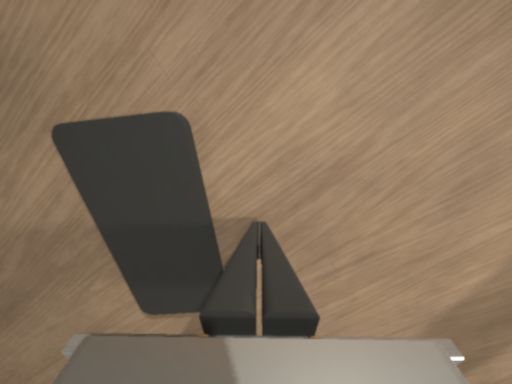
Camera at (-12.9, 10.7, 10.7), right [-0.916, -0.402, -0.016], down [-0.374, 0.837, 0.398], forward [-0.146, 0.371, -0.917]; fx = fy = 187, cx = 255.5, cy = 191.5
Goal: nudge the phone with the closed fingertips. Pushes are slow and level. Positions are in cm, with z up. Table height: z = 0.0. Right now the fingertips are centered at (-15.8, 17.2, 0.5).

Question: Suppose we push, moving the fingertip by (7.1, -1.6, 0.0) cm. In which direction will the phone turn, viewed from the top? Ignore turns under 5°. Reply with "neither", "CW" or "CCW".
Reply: CCW

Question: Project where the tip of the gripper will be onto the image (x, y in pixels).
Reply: (156, 162)

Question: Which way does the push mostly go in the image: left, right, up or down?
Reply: left

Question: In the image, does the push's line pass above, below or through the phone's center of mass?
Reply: Above it

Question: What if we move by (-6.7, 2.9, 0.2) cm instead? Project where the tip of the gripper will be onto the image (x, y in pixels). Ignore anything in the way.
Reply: (323, 289)
